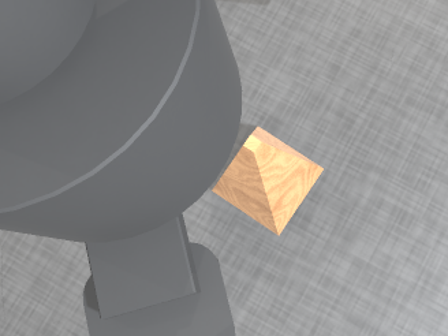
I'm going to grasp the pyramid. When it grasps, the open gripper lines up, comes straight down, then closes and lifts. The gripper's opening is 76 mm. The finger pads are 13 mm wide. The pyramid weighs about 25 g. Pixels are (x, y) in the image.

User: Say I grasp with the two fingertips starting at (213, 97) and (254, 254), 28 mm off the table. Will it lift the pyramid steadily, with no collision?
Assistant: No
